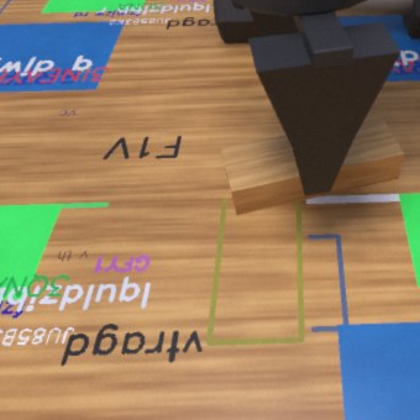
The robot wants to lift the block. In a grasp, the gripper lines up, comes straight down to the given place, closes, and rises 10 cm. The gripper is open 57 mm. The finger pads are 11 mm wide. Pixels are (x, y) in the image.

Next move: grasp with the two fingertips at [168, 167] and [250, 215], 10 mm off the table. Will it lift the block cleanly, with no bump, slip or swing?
No
